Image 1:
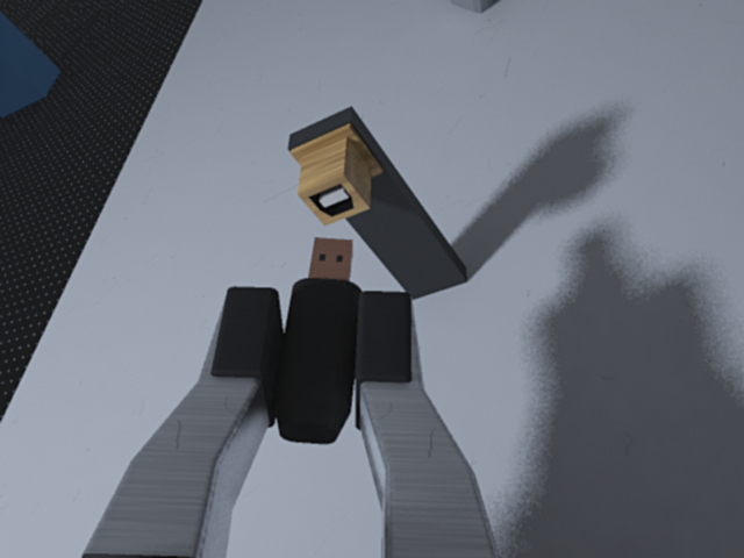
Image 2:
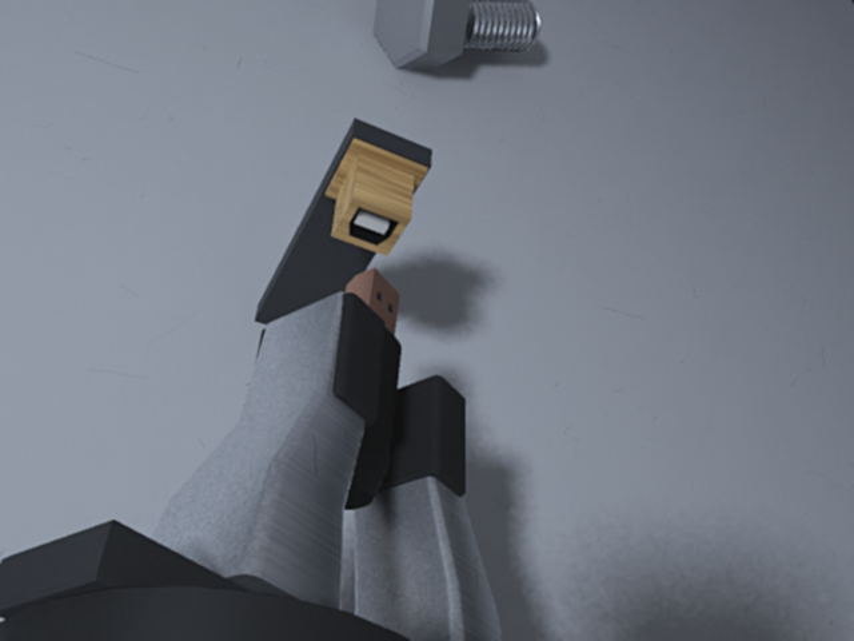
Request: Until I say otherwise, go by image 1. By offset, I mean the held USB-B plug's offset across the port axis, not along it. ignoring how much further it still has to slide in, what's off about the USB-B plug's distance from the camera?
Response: it's too close
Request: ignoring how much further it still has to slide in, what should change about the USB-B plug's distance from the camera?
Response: make it farther
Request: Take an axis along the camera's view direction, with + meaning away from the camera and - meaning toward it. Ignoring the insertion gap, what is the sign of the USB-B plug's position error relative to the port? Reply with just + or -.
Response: -
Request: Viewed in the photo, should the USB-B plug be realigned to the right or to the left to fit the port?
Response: Left
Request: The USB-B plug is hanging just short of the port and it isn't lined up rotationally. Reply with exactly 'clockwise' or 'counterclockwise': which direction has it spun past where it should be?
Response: clockwise
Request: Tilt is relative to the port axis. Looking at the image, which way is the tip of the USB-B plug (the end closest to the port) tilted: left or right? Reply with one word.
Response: right
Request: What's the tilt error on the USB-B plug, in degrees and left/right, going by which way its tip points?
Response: 3° right
